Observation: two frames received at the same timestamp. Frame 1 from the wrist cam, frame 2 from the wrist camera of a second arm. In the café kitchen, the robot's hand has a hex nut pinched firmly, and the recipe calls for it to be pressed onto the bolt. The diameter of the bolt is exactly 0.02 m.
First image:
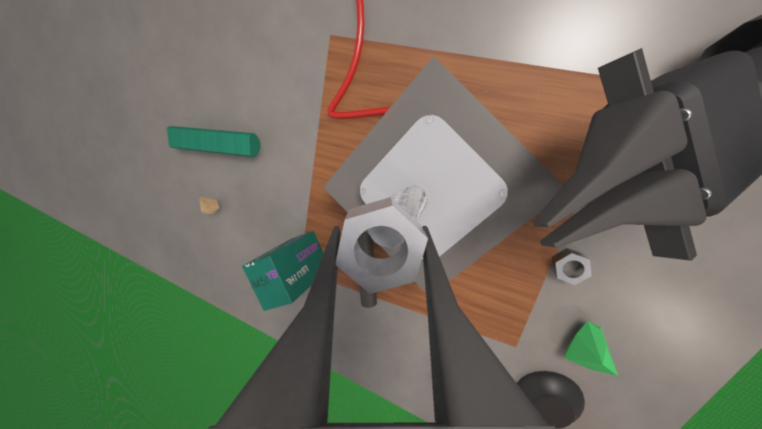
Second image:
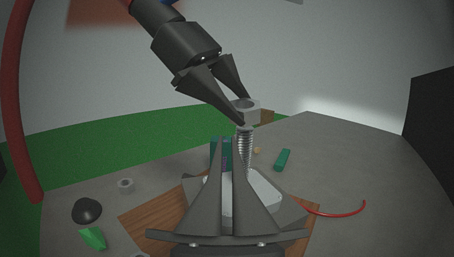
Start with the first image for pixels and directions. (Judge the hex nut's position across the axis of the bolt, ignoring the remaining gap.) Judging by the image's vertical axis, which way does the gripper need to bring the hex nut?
Up
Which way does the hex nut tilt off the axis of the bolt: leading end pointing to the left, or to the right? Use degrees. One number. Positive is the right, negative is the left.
-17
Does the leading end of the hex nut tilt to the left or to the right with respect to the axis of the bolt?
Left
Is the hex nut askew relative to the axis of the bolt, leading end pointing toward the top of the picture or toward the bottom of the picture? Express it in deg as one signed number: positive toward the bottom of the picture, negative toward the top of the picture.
0
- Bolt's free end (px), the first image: [387, 229]
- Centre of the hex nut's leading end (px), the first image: [380, 236]
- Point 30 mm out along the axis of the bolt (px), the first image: [366, 252]
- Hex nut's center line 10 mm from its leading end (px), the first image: [380, 245]
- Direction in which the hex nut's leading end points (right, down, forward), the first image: [-0.01, -0.26, 0.97]
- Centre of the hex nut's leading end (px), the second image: [244, 118]
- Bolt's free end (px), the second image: [244, 126]
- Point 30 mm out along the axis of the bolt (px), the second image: [247, 99]
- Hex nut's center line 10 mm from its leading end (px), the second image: [244, 110]
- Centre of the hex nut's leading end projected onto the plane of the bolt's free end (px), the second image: [244, 126]
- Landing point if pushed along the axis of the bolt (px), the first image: [386, 231]
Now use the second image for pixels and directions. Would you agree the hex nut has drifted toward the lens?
No
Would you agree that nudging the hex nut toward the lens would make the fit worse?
No
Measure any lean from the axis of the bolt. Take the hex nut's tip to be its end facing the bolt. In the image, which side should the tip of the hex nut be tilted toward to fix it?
Left
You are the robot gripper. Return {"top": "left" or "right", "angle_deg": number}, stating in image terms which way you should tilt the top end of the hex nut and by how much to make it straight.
{"top": "right", "angle_deg": 5}
